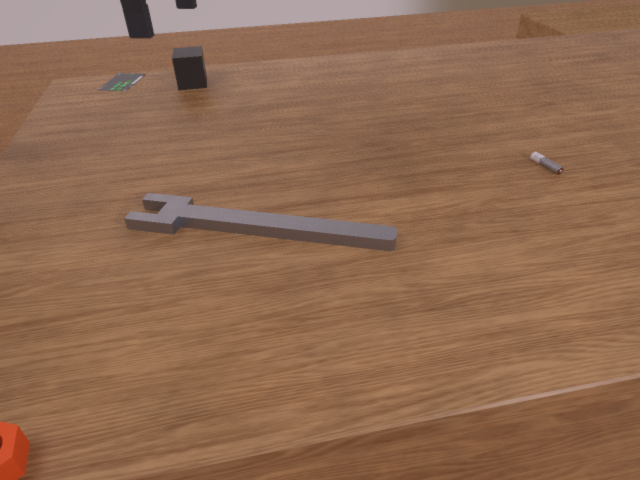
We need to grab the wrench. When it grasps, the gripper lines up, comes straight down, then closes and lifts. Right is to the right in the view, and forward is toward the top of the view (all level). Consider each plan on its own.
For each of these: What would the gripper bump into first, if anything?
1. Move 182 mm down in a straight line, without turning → The wrench
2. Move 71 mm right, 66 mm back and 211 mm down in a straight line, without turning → The table
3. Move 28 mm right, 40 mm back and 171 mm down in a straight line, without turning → Nothing
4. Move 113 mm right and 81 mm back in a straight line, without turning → Nothing
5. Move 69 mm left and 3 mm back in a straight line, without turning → Nothing
